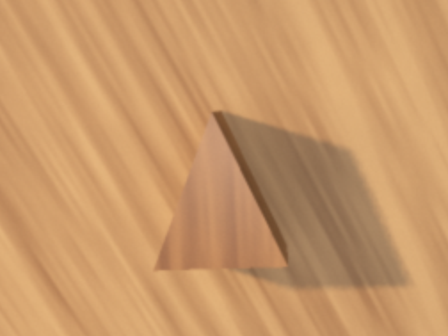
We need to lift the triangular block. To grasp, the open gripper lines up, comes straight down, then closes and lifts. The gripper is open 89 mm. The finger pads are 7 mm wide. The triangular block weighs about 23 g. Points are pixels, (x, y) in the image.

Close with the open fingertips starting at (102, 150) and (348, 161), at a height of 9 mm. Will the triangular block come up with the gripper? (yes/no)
yes
